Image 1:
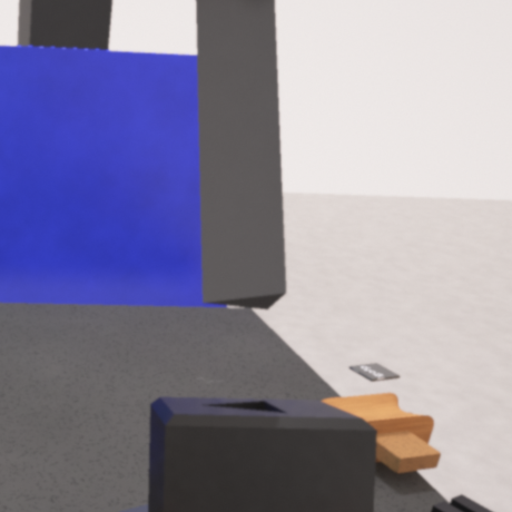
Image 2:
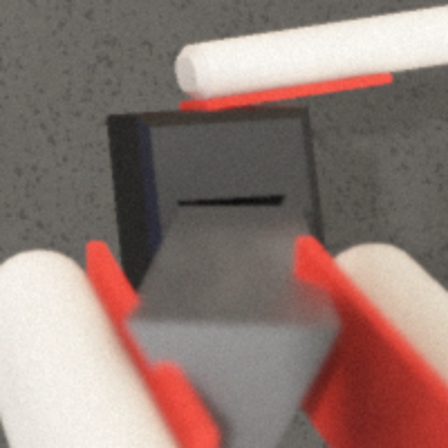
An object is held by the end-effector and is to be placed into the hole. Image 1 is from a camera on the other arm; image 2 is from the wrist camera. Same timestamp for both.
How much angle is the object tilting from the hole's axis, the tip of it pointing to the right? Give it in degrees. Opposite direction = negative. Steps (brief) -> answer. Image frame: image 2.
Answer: Tip at [242, 239]
50 mm back along its center line: [238, 302]
If it were straight, that would be at [353, 290]
The difference has a component of 113.2 px to the left
At about 11.3 px/mm, that's 113.2 / 11.3 = 10.0 mm
Its back end leans asin(10.0 / 50) = 12° that way, so its tip points to the right
So: 12
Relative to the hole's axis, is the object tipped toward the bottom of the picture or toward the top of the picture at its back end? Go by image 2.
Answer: Down
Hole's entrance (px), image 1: [249, 406]
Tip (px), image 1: [251, 302]
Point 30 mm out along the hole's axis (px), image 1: [255, 228]
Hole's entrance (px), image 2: [234, 229]
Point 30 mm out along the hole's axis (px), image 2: [285, 251]
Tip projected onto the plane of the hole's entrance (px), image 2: [216, 227]
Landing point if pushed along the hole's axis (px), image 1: [248, 404]
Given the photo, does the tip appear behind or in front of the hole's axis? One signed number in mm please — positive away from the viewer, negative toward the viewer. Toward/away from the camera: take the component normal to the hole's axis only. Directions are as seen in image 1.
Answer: 2.4
